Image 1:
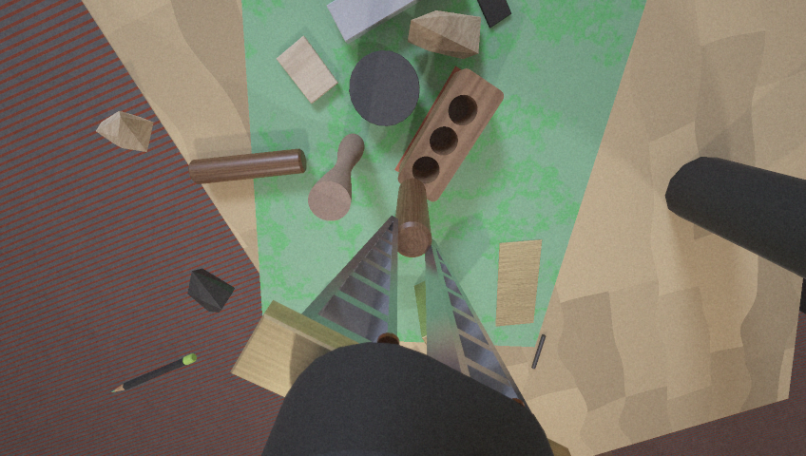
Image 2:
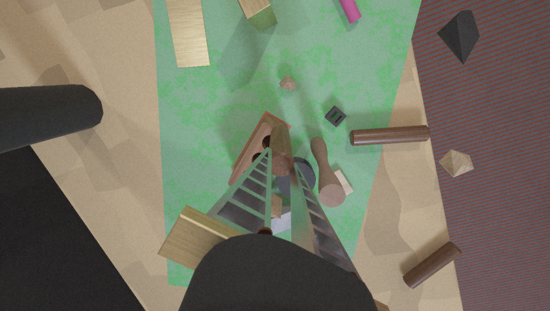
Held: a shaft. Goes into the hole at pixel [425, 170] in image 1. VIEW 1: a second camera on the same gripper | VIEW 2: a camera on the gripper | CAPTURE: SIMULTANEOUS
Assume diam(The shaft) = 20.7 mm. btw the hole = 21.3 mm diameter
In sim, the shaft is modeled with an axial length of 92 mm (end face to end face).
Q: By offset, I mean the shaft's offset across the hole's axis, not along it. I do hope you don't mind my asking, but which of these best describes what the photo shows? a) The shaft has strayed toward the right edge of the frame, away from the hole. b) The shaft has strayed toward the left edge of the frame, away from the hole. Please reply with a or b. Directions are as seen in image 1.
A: b
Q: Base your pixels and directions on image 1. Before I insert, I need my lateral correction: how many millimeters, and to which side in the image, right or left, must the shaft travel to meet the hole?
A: 11 mm, right
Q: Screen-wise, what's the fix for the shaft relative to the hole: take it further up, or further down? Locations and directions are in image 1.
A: Take it further up on the screen.
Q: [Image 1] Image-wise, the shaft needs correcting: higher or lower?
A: Higher
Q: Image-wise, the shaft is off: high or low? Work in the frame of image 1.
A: Low
